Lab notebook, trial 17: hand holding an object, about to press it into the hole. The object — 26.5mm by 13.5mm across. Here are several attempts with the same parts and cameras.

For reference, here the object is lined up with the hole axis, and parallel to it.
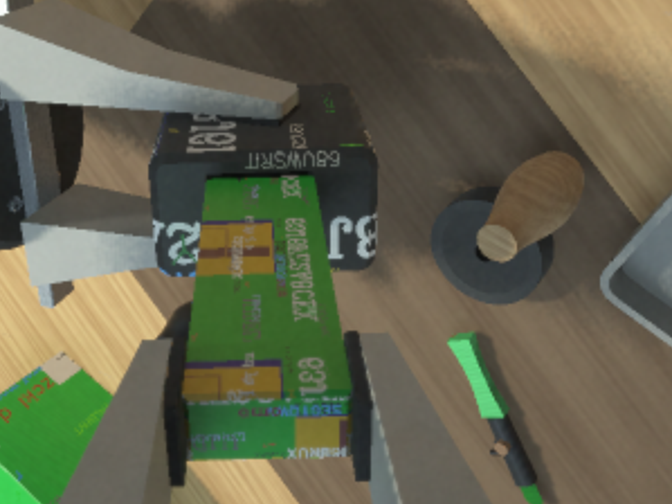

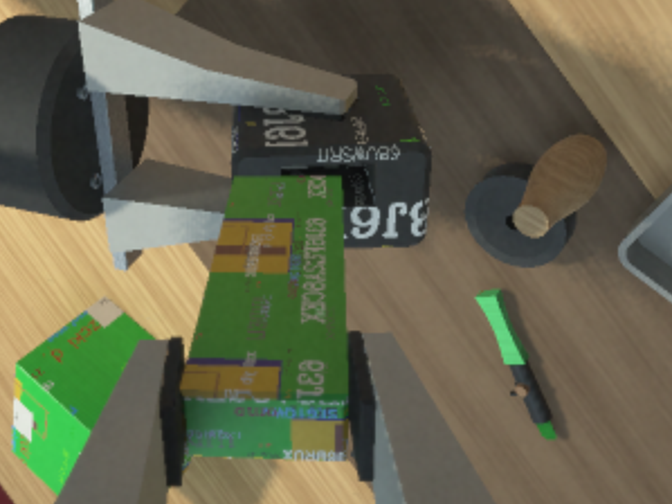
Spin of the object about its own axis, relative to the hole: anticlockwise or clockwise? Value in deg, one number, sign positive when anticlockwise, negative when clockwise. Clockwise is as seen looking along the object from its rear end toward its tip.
0
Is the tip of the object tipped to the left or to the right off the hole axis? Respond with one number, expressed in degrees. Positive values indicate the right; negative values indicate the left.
4
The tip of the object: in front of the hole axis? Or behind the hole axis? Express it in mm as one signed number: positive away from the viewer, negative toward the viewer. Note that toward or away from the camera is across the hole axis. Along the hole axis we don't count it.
-14.9
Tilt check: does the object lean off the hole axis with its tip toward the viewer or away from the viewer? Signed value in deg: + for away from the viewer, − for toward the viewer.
5
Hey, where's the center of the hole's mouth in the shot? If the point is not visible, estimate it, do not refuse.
(328,186)
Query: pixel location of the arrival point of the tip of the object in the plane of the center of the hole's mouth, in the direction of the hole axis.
(283,146)
